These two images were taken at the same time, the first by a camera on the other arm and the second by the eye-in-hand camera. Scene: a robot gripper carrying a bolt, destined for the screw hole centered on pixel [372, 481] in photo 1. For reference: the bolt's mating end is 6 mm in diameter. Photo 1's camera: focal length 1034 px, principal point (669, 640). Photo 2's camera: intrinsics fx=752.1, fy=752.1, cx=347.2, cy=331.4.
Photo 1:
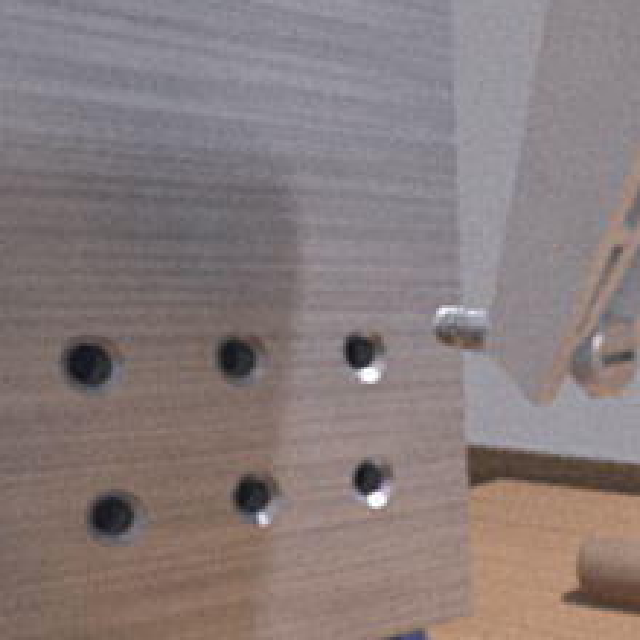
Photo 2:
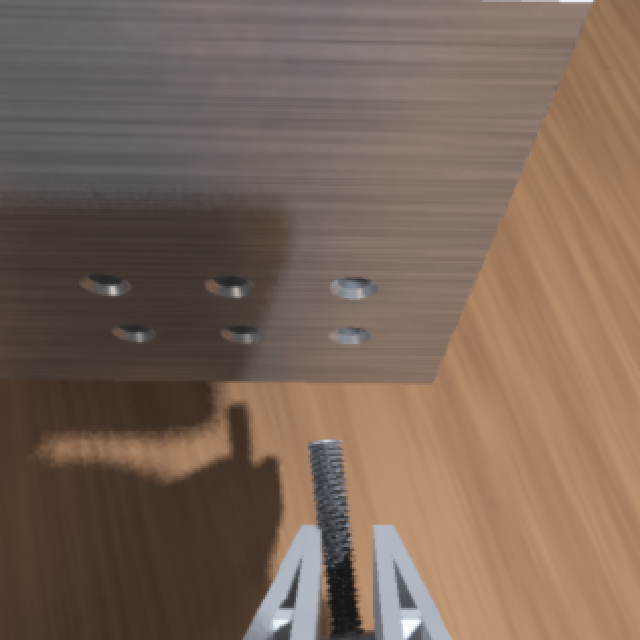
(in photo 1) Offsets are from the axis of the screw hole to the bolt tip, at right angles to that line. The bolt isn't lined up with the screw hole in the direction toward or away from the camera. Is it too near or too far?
Too near

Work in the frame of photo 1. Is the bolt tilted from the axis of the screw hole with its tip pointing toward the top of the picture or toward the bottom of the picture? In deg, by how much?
2.1° up

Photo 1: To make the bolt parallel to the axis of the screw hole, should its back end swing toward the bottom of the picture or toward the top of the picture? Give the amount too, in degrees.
2.1° up

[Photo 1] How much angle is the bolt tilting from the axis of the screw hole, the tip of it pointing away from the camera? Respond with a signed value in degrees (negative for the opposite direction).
-8.0

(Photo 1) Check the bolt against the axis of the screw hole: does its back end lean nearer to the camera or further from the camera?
Further

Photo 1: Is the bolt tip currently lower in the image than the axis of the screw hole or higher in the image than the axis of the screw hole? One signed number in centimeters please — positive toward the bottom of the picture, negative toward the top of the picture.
-2.9

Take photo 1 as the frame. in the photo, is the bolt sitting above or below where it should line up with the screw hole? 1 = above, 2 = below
1
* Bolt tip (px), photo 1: (447, 326)
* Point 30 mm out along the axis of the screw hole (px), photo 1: (470, 507)
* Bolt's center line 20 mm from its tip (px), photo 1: (541, 343)
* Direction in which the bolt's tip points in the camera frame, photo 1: [-0.82, -0.28, 0.49]
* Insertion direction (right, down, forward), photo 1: [-0.75, -0.25, 0.61]
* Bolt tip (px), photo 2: (324, 443)
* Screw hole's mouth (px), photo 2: (349, 335)
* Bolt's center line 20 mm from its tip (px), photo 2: (339, 567)
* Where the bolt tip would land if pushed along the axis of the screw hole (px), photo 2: (326, 271)
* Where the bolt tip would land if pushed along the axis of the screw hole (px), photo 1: (336, 315)
